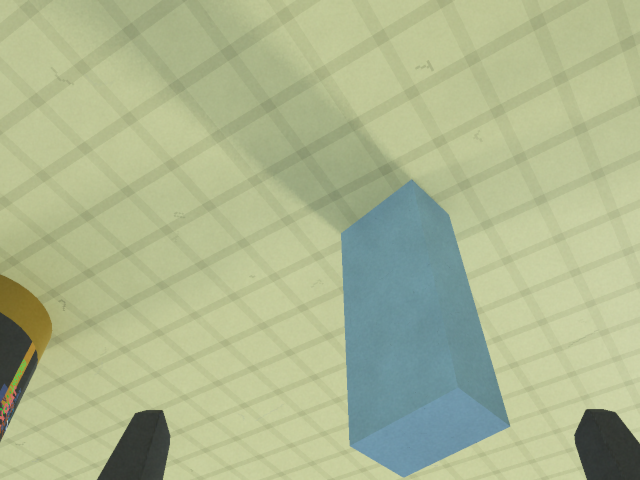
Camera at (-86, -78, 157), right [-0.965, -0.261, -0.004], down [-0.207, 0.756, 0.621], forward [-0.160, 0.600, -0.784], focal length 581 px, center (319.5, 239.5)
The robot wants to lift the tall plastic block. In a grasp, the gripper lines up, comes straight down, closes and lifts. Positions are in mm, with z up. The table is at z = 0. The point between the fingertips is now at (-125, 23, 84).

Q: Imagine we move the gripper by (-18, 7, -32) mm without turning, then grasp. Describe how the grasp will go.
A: It's held firmly, and lifts cleanly.

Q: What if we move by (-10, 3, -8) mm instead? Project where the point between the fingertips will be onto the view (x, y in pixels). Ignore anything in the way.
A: (407, 407)

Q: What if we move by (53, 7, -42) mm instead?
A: (159, 268)
